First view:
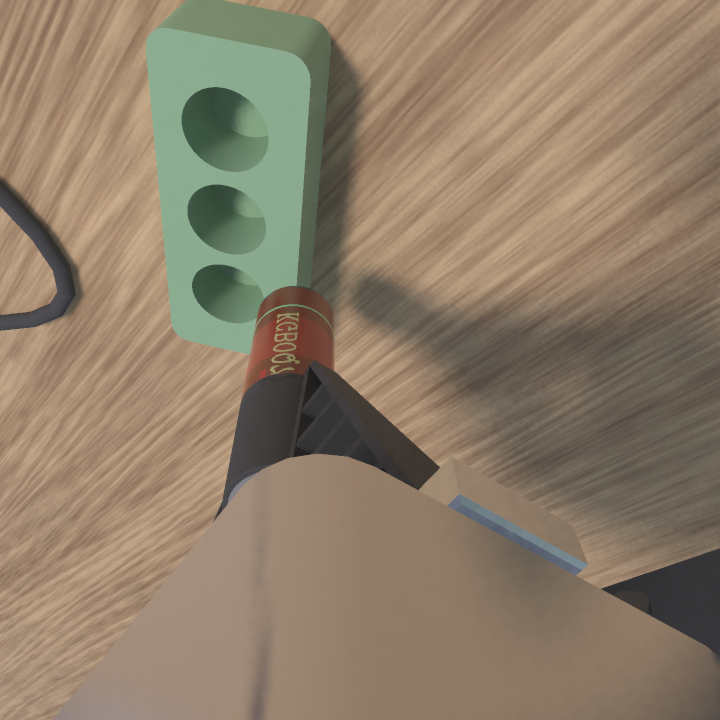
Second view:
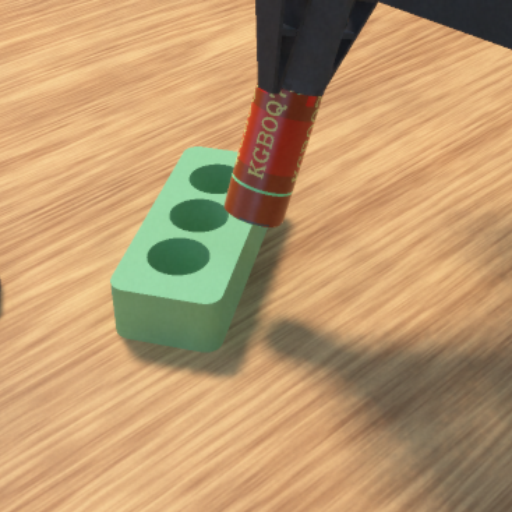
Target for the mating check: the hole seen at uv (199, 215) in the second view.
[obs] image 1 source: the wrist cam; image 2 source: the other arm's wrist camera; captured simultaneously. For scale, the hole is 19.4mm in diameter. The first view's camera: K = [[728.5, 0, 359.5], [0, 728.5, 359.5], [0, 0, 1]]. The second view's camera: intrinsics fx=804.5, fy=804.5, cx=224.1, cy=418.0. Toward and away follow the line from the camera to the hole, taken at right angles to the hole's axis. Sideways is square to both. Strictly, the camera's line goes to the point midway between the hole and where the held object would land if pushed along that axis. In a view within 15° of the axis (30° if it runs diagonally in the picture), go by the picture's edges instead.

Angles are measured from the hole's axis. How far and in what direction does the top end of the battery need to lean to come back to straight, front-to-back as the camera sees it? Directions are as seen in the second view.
11.5° toward the camera

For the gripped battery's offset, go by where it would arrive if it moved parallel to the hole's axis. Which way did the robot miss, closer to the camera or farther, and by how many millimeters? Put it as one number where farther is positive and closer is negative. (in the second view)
-19.3 mm

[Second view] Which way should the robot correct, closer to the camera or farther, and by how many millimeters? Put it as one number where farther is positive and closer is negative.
+19.3 mm

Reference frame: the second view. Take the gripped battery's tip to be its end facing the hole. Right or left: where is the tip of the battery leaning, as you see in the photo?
left

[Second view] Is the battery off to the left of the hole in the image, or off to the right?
It's off to the right.

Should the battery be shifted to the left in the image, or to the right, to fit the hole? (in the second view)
It should be shifted to the left.
